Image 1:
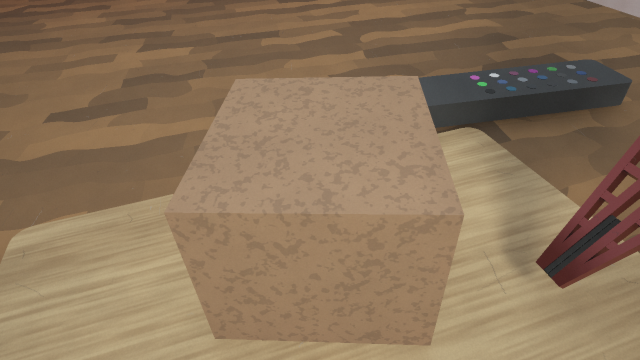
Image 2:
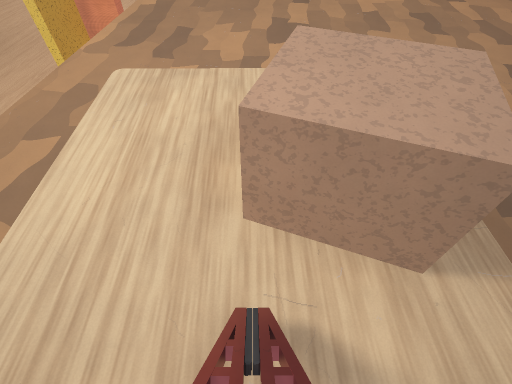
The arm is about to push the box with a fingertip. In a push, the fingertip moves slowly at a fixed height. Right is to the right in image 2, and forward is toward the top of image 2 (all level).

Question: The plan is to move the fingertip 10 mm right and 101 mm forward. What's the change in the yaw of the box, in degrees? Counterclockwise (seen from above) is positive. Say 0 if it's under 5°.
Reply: -38

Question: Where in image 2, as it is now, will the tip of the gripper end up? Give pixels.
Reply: [269, 144]

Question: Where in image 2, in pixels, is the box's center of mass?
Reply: [355, 141]

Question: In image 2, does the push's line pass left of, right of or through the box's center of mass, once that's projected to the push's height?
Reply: Left of it
